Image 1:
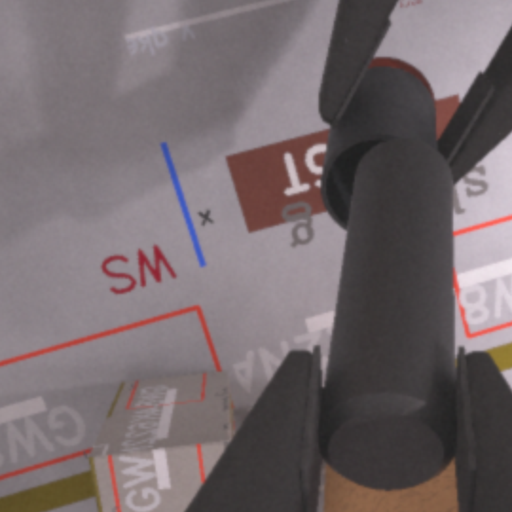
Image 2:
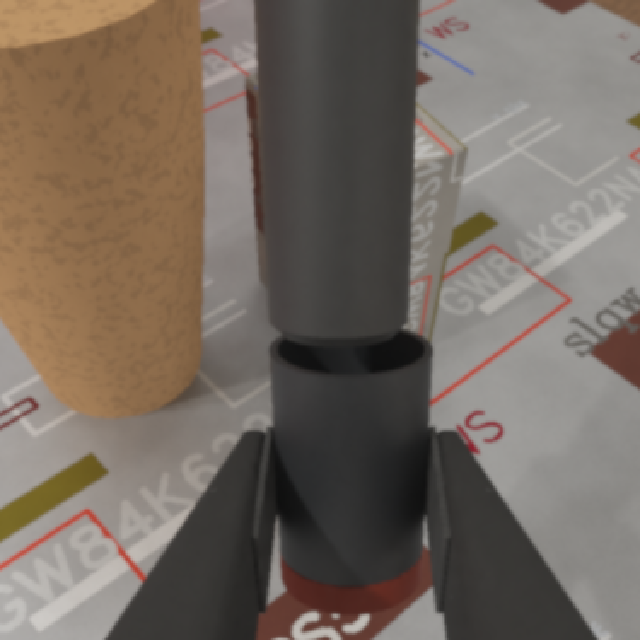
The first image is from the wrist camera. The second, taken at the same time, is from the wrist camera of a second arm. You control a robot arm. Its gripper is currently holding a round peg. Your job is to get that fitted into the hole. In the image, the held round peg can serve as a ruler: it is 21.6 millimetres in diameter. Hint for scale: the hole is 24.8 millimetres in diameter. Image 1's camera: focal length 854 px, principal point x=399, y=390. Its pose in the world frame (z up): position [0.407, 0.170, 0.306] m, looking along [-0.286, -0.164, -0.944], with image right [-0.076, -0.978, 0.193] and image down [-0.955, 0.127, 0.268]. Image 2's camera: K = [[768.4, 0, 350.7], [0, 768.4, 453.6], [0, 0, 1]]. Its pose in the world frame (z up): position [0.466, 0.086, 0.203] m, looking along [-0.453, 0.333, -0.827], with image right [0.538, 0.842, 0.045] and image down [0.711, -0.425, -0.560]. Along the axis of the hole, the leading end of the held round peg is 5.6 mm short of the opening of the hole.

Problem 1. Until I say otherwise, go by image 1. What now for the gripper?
Move the round peg 5 mm left and 6 mm to the far side. Then push it straight in.
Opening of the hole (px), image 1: x=379, y=190
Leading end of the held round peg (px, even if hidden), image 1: x=404, y=179
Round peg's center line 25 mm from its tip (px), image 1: x=399, y=242
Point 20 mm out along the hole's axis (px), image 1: x=376, y=235
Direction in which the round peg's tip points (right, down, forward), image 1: [0.04, -0.69, 0.73]
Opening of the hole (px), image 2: x=351, y=347
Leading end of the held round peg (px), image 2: x=338, y=330
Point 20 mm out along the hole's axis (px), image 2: x=351, y=224
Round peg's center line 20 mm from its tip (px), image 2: x=338, y=194
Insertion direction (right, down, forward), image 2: [0.00, 0.89, 0.46]
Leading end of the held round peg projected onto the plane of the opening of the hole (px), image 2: x=338, y=364
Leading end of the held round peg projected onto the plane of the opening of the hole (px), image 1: x=404, y=167
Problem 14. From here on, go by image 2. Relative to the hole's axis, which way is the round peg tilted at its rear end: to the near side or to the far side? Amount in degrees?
Far side, 2°
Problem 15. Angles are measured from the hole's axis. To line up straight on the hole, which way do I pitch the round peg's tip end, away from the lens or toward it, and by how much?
Away from the lens, 2°
